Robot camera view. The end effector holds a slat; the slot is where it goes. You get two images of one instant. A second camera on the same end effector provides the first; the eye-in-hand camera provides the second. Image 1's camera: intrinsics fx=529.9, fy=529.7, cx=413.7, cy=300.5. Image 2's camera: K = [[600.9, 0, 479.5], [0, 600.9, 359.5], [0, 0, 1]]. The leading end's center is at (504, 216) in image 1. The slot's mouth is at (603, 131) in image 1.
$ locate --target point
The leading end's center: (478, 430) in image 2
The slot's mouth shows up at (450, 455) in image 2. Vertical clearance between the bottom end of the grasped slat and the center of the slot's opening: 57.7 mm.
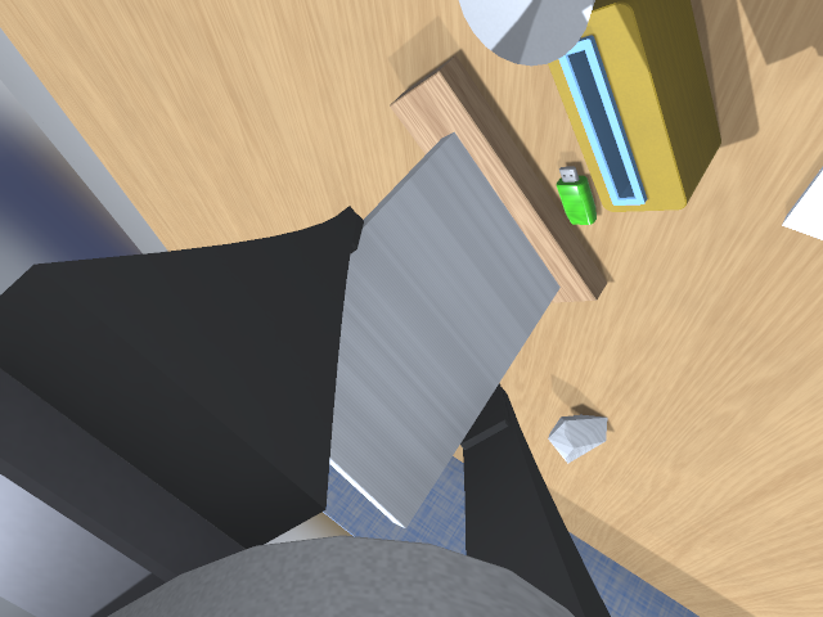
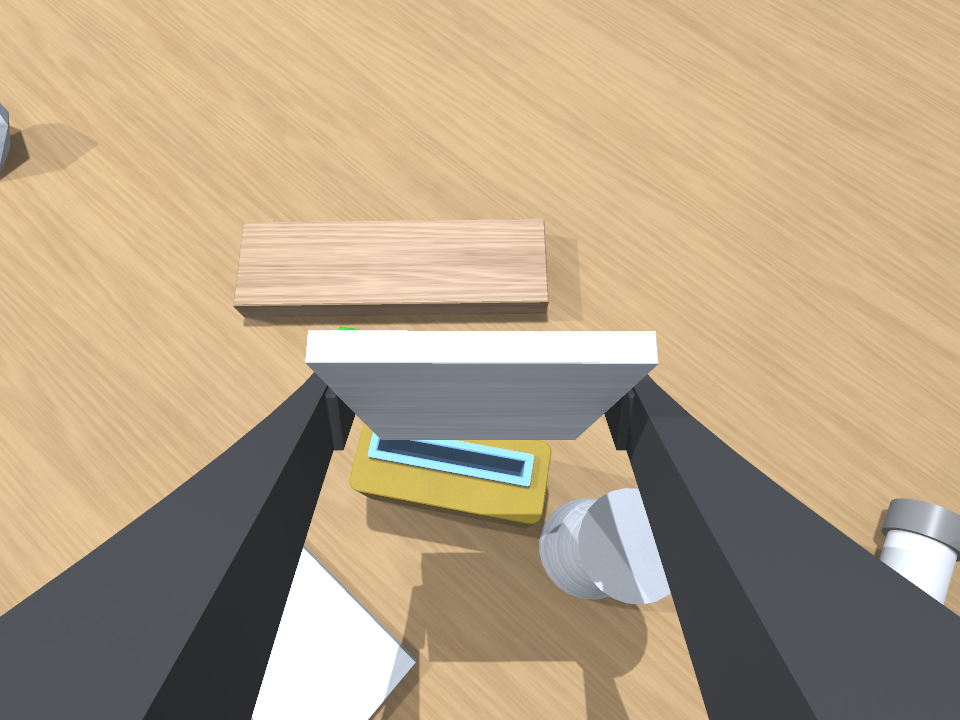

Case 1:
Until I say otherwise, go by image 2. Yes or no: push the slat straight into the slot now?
No. Roll the slat 10 degrees clockwise, as seen from its back end. Move the slat 10.5 mm to the left and 2.0 mm toward the top of the picture. Then slide it straight in.
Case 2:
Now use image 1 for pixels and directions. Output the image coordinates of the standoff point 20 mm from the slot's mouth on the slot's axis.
(576, 167)
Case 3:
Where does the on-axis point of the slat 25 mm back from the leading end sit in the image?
(458, 276)
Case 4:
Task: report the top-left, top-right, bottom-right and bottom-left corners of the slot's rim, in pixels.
(566, 55), (583, 50), (634, 198), (618, 198)
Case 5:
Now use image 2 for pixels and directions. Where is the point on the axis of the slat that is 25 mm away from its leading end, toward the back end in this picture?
(478, 414)
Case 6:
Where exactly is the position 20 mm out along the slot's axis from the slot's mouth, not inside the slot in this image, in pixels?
(448, 446)
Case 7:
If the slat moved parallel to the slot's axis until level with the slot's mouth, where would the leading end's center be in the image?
(478, 460)
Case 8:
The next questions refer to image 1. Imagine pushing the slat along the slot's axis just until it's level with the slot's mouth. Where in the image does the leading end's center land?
(593, 103)
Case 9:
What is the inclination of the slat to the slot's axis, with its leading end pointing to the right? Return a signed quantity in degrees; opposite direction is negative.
0
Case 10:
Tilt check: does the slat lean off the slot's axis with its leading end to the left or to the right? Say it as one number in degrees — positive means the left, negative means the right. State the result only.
0
